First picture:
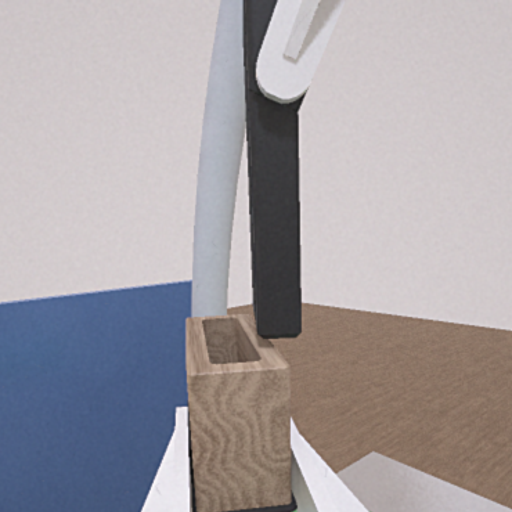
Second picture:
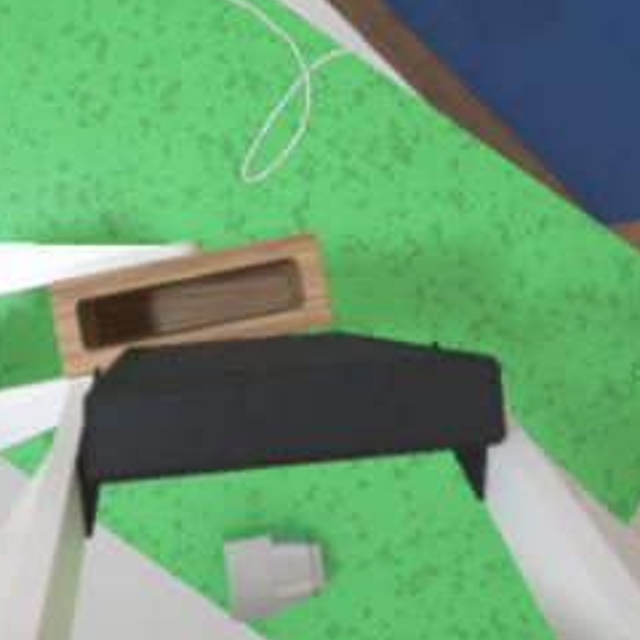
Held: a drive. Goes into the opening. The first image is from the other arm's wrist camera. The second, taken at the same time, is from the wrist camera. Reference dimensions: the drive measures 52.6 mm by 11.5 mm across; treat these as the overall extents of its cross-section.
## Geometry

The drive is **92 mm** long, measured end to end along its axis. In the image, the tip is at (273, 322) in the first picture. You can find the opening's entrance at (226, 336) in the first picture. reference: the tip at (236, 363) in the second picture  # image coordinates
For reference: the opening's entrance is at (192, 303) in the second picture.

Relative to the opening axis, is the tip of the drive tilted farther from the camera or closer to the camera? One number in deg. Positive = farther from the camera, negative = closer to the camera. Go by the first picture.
-3
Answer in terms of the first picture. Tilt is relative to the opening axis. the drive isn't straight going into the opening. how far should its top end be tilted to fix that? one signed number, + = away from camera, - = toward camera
-3°
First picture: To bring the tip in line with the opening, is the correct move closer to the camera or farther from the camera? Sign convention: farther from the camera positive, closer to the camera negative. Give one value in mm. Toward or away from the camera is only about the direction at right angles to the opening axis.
-9.7
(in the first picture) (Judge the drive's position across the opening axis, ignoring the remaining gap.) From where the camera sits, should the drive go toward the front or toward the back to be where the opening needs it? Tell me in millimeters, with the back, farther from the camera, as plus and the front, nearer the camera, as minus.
-9.7 mm
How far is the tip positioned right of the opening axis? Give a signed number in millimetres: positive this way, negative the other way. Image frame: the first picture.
14.5
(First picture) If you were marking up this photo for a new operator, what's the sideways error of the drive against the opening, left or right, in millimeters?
Right, 14.5 mm
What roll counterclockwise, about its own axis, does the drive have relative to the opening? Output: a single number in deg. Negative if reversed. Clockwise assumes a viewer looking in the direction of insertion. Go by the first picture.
-8
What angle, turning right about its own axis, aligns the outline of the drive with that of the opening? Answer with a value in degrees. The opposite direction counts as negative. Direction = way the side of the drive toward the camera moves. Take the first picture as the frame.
8
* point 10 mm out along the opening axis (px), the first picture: (224, 302)
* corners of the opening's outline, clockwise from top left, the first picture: (201, 319), (236, 317), (263, 360), (210, 364)
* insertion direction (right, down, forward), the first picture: [0.04, 0.97, 0.23]
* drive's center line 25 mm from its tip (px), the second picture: (247, 372)
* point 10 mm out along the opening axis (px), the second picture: (191, 304)
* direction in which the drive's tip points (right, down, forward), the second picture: [-0.12, 0.11, 0.99]
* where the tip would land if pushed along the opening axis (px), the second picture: (236, 363)
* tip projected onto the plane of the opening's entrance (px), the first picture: (273, 326)
